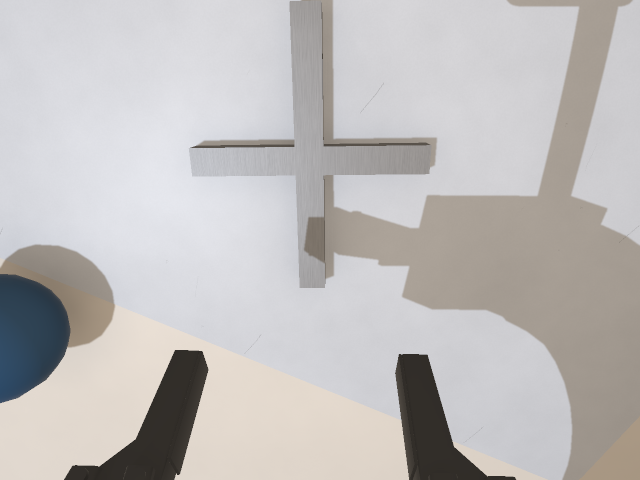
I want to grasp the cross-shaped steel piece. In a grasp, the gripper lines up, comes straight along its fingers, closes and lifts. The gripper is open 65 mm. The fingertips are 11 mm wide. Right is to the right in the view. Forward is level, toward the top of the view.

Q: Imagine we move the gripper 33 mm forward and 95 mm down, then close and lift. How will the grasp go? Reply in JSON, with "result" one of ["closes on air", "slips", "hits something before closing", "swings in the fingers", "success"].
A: {"result": "success"}

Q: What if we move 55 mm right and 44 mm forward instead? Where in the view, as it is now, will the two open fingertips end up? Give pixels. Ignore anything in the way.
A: [371, 239] and [591, 241]

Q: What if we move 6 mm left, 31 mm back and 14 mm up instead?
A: [184, 464] and [379, 469]

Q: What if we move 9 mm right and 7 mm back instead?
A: [232, 378] and [420, 382]

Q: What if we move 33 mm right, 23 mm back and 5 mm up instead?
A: [301, 425] and [489, 429]
